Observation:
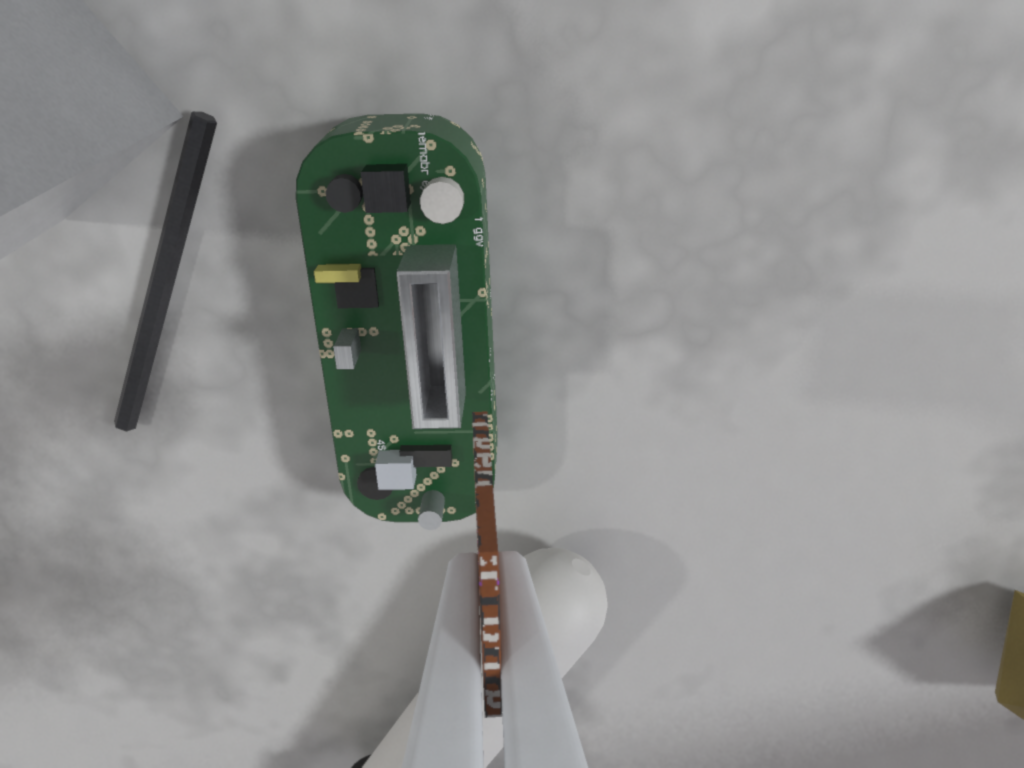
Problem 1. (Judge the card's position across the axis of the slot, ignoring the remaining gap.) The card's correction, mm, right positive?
-11.4 mm
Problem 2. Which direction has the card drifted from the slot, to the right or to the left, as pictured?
It has drifted to the right.
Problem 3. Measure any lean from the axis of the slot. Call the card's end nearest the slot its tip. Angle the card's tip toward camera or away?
toward
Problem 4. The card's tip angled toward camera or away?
away
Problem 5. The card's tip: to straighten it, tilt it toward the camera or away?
Toward, by 3°.
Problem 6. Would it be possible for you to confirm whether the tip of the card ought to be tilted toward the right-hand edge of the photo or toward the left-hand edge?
It ought to be tilted toward the right-hand edge.
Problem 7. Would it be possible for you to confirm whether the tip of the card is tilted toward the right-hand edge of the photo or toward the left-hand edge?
It is tilted toward the left-hand edge.
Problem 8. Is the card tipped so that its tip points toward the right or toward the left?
Its tip points toward the left.
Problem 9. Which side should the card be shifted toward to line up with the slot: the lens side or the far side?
the lens side
